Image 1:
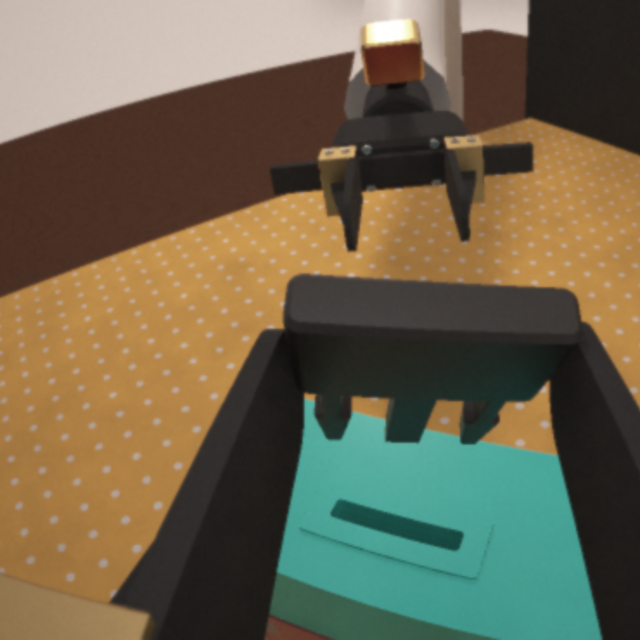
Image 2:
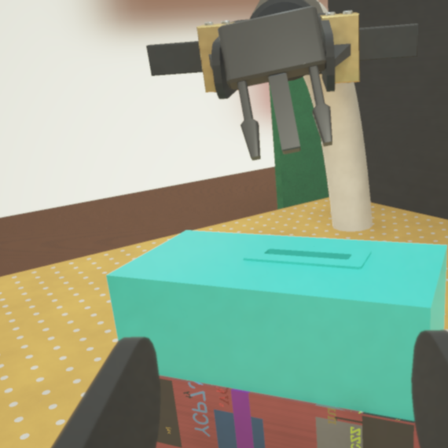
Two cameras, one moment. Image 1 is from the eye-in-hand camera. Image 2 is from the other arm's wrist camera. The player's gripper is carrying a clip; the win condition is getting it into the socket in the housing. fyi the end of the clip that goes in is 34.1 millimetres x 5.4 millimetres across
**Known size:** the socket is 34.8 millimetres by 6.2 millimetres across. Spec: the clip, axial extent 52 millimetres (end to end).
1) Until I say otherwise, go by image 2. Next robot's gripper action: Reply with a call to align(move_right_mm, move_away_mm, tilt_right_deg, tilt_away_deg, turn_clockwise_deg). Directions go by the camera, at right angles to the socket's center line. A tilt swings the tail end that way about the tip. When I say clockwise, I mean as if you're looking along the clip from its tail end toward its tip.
align(3.6, -1.5, 7, -24, 20)

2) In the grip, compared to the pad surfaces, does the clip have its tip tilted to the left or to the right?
right

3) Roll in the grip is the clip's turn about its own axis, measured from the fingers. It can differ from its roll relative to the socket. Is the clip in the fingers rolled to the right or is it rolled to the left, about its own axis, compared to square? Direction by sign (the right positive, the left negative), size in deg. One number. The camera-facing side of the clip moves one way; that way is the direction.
-1
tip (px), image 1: (401, 430)
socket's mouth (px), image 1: (395, 525)
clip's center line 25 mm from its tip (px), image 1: (415, 386)
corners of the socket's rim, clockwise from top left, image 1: (338, 498), (465, 532), (458, 552), (328, 515)
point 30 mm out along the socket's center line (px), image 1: (387, 455)
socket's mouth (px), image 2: (306, 253)
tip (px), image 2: (291, 151)
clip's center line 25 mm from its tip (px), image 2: (279, 87)
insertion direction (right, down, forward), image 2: [0.07, 0.95, 0.31]
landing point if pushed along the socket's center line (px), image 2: (297, 253)
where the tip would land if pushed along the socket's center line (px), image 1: (409, 529)

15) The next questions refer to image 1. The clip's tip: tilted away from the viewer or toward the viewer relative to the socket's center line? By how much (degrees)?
away, 24 degrees

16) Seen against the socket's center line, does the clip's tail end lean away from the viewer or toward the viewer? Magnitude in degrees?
toward, 24 degrees

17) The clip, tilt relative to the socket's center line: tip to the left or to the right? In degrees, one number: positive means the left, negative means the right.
6
